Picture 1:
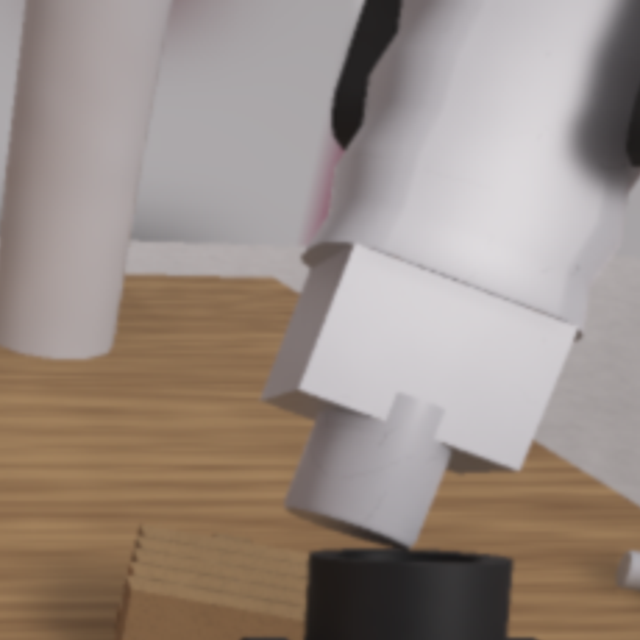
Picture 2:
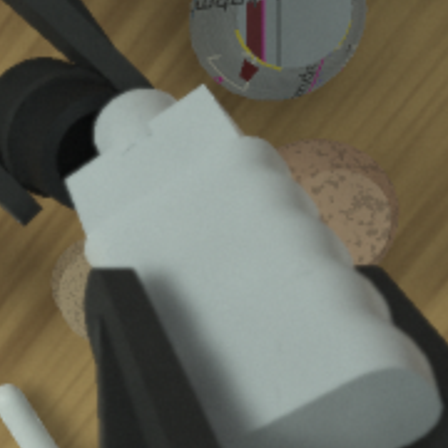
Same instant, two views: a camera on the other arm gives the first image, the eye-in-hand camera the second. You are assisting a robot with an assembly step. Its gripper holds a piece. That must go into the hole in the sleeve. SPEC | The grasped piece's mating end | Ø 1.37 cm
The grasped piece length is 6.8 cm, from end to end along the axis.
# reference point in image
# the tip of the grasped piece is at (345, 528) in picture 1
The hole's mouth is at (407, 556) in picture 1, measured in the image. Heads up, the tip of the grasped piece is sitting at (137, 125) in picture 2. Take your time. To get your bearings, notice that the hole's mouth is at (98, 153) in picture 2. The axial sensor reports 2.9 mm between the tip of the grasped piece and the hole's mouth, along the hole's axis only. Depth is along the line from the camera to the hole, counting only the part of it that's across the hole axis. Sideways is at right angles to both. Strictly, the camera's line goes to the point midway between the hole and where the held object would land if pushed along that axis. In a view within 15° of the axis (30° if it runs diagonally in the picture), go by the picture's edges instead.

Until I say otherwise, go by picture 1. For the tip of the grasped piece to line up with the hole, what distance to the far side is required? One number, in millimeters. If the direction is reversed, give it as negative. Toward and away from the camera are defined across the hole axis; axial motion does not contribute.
2.8
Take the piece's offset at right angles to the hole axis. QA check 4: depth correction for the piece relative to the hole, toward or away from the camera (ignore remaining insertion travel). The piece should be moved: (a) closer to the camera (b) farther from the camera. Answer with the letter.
b
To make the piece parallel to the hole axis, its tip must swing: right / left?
right
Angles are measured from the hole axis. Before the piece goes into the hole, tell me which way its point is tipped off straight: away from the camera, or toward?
Toward
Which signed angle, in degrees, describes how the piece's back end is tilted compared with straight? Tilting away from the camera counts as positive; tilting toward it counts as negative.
+10.0°
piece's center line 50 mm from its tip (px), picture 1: (534, 53)
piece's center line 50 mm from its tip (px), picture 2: (248, 337)
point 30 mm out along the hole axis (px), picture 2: (205, 212)
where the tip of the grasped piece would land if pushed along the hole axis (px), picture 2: (128, 121)
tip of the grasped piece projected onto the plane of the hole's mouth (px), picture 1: (344, 556)
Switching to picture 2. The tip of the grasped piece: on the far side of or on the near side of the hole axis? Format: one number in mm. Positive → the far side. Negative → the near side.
1.8
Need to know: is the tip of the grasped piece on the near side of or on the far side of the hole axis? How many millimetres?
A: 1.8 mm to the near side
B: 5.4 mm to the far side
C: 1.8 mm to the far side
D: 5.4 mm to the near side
C
